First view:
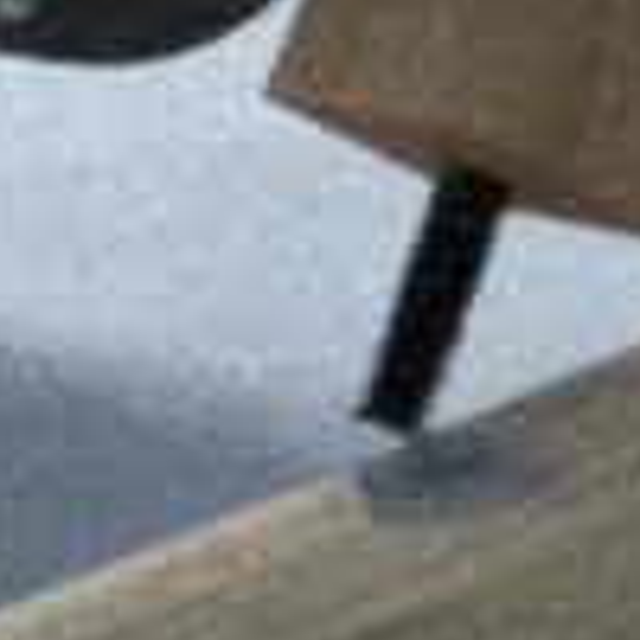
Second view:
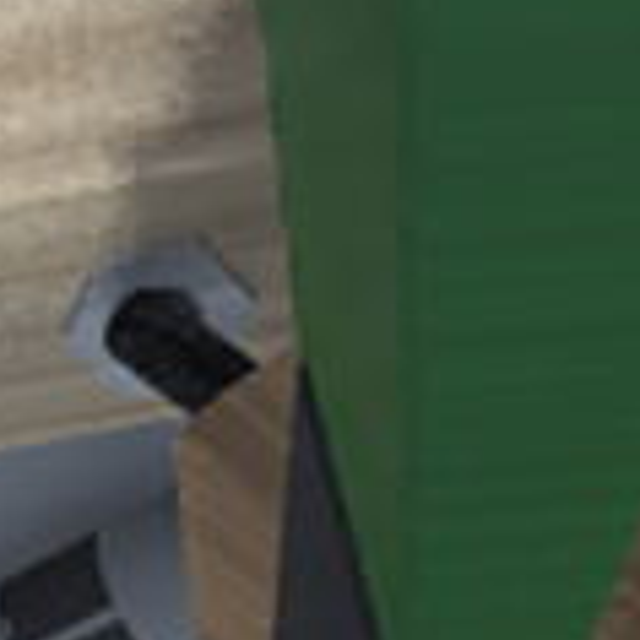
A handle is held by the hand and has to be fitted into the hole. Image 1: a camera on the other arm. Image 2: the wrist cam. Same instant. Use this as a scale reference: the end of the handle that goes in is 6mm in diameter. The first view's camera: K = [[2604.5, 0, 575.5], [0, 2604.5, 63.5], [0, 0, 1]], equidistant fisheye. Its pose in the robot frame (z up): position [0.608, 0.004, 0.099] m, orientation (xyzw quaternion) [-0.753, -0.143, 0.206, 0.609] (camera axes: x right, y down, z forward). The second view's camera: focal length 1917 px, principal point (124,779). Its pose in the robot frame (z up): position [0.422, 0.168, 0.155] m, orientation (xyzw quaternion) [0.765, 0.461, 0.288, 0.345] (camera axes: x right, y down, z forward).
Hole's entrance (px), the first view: (451,464)
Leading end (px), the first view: (387,429)
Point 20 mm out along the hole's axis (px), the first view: (406,180)
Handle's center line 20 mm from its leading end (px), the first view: (484,156)
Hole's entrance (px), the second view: (162,325)
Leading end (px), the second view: (131,321)
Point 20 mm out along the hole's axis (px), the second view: (201,515)
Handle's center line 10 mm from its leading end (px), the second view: (225,390)
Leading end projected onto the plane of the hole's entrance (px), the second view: (126,296)
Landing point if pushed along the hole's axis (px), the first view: (394,468)
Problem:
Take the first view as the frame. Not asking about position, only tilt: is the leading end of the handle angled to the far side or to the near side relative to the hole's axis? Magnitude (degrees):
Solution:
20° to the near side
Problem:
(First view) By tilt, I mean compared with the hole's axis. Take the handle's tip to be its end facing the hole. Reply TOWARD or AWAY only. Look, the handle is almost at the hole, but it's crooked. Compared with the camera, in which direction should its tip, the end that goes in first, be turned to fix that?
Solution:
AWAY
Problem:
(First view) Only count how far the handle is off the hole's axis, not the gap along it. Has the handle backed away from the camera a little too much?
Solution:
Yes
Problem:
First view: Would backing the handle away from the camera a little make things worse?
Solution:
Yes
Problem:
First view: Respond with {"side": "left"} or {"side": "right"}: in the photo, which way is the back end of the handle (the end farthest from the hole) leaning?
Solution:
{"side": "right"}
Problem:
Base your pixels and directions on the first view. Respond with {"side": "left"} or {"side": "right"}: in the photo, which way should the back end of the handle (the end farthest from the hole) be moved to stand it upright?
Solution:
{"side": "left"}
